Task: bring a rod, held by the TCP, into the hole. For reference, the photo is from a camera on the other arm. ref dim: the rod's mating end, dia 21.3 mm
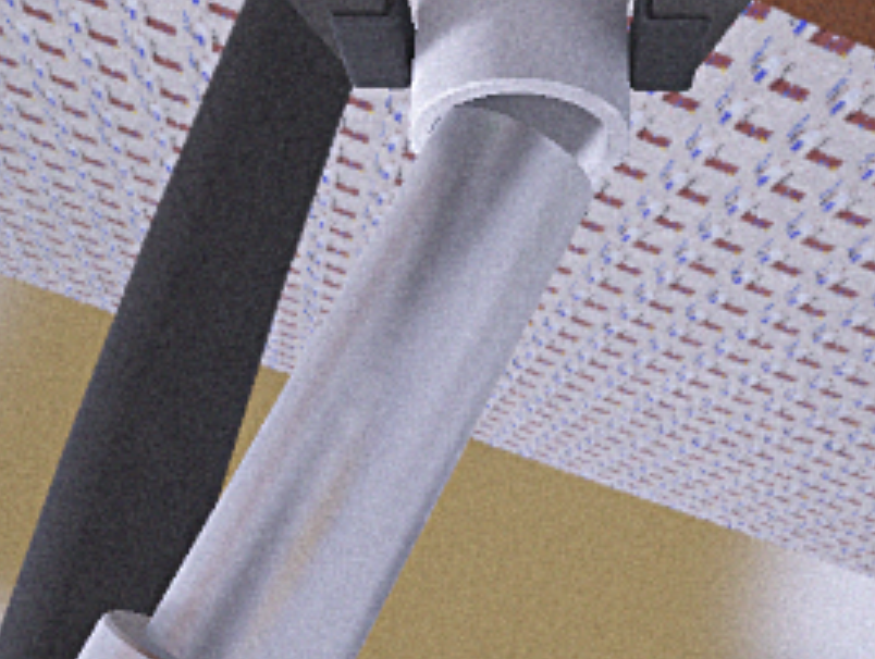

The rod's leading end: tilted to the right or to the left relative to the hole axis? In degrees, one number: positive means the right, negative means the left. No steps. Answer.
+25

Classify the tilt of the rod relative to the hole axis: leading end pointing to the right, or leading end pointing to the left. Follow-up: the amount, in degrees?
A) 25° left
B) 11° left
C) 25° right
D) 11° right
C

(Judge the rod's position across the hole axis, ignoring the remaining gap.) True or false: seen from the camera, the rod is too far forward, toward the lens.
True

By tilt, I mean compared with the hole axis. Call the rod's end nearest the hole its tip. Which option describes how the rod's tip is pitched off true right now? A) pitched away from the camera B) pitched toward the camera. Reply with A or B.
B
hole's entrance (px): (519, 144)
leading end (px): (515, 160)
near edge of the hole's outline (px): (521, 93)
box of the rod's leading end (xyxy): [439, 106, 593, 209]
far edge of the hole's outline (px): (518, 187)
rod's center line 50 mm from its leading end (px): (315, 528)
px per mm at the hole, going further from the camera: 4.0
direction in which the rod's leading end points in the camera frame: [0.44, -0.86, 0.25]
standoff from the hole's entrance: 4.7 mm
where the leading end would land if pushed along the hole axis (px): (516, 127)
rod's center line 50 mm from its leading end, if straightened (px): (504, 572)
